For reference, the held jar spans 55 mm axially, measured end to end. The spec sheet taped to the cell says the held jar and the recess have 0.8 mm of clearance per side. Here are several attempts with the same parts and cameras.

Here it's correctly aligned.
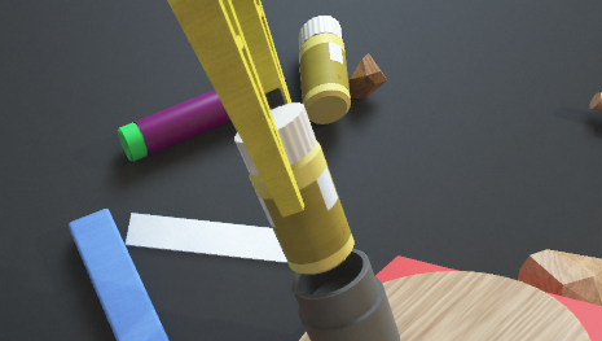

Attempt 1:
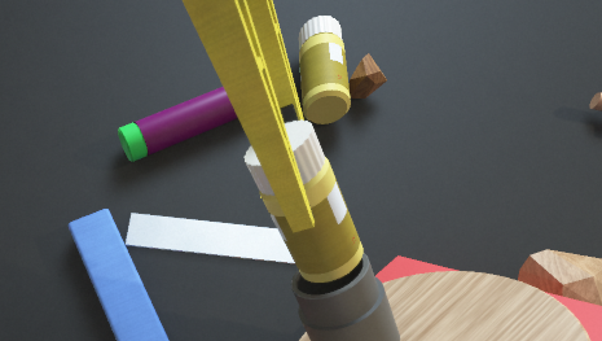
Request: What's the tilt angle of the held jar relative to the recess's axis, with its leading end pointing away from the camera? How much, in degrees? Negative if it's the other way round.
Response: +5

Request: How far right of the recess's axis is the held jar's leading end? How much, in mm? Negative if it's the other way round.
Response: +3

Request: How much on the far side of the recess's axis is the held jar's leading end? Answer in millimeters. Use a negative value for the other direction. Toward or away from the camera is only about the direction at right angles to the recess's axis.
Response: +3

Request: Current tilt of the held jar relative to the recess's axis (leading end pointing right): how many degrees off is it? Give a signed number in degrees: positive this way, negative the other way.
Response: +2

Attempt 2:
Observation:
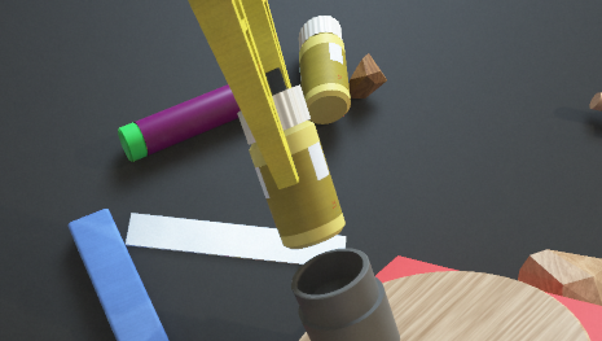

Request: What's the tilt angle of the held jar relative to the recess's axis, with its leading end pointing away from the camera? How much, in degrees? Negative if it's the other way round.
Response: -16

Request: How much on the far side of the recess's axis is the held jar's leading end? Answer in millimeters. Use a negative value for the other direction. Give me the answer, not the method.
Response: +11

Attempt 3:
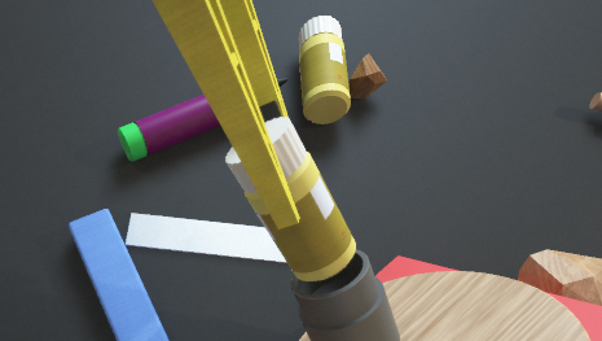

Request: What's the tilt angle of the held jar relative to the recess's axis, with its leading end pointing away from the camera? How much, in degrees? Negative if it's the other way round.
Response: +2

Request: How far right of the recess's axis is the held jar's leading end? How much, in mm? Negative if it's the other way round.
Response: +1

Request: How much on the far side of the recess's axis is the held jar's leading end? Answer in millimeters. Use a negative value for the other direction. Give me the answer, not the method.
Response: 0

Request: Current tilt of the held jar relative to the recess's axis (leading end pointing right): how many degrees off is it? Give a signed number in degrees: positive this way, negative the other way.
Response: +6

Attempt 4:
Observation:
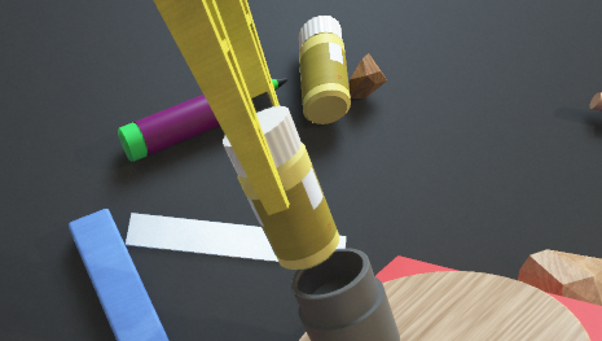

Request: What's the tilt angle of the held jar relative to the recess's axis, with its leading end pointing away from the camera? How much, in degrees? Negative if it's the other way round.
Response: +2

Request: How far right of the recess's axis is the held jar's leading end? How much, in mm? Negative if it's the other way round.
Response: -4

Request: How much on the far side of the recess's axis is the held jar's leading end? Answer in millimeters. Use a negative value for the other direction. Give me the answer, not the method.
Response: +8

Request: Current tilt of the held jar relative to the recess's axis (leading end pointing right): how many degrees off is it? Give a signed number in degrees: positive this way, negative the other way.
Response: +1

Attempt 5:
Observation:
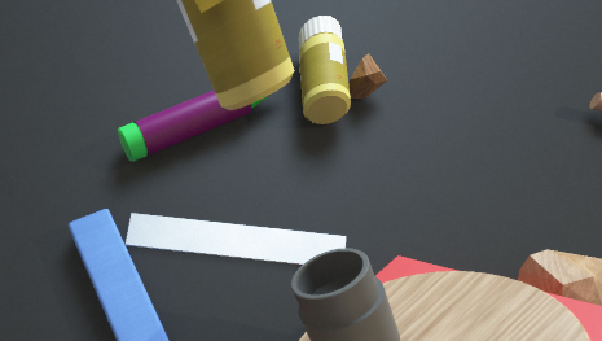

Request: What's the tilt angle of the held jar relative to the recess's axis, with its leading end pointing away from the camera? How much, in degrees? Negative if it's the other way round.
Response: -5

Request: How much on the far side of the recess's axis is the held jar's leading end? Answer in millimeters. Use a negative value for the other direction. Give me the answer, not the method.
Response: +6

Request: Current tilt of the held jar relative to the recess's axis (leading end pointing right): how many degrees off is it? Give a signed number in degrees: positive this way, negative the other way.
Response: -1
